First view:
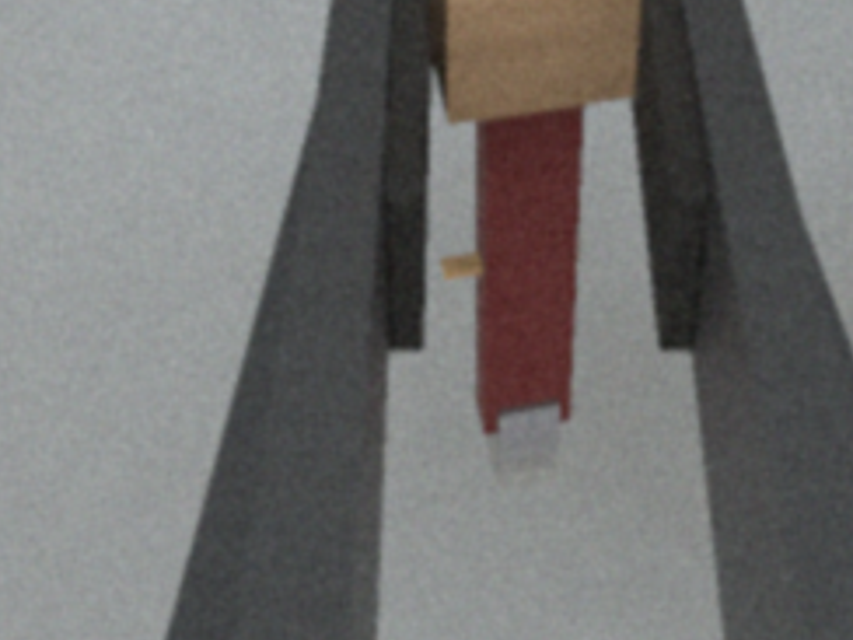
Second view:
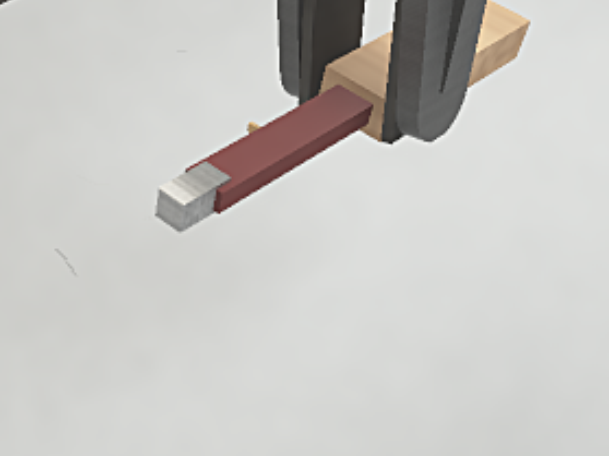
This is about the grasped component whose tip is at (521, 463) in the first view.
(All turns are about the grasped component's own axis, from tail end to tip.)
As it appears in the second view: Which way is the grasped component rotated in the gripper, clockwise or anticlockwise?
Clockwise
